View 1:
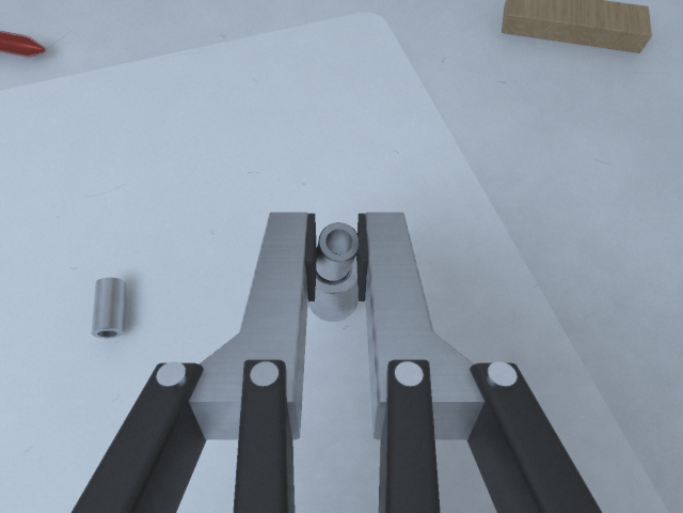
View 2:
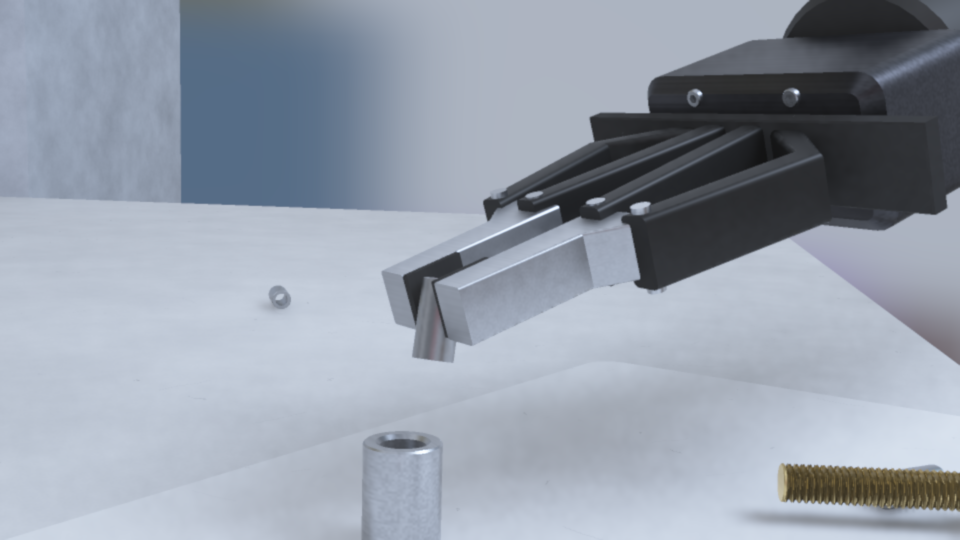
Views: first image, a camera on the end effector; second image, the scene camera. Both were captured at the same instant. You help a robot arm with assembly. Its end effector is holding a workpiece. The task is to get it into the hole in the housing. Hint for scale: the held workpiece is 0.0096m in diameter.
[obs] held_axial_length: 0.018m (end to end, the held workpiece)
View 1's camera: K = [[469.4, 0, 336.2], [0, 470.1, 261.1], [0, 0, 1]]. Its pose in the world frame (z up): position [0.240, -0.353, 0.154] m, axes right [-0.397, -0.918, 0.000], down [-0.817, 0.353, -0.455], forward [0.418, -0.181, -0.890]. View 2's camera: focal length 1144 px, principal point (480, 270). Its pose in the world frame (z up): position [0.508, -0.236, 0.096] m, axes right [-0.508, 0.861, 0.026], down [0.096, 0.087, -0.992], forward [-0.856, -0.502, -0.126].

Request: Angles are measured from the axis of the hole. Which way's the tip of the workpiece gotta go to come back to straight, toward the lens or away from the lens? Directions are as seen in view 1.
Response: Toward
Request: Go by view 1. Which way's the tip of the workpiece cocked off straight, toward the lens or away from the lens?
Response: Away
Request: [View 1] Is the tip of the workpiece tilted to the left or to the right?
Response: The tip is tilted to the left.
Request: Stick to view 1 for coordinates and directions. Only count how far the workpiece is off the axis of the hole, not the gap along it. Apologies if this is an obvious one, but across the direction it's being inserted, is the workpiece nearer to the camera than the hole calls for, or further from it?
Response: nearer
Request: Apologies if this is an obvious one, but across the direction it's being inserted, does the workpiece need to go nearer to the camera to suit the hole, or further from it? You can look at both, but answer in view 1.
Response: further
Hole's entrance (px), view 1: (332, 266)
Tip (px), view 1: (332, 263)
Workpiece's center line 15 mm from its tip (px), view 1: (337, 246)
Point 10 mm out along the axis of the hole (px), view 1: (332, 251)
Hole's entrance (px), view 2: (403, 441)
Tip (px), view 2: (432, 360)
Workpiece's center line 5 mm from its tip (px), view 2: (435, 338)
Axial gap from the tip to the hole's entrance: 17.8 mm
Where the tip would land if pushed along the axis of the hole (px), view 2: (431, 436)
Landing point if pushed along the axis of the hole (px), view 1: (333, 289)
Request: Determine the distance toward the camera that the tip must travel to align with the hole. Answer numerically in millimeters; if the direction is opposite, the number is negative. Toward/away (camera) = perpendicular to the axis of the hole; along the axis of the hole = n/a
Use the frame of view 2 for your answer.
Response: 4.5
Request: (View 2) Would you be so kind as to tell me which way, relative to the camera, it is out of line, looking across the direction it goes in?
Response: Away from the camera
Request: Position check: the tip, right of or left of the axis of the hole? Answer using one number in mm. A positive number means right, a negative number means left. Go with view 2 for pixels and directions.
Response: 6.3
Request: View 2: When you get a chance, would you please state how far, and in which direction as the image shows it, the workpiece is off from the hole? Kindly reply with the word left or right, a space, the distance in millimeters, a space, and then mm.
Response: right 6.3 mm
